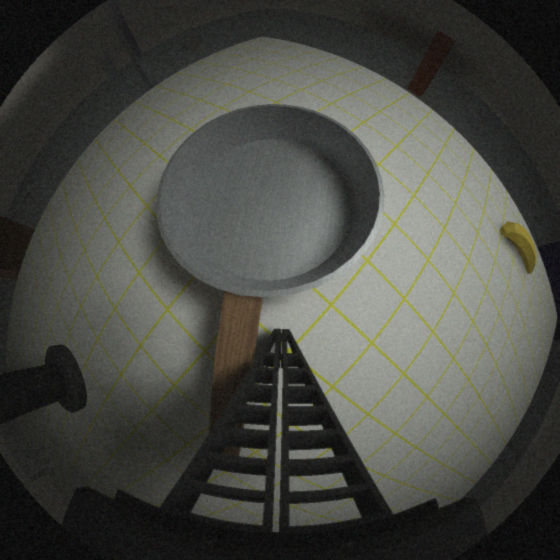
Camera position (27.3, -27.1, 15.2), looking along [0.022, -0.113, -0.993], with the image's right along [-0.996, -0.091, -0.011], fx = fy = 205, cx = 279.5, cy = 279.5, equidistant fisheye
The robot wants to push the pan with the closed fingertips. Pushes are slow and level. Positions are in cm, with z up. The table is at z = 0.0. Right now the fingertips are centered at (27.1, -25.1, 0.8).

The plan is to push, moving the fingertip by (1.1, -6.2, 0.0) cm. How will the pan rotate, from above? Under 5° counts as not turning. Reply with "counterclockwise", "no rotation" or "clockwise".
no rotation
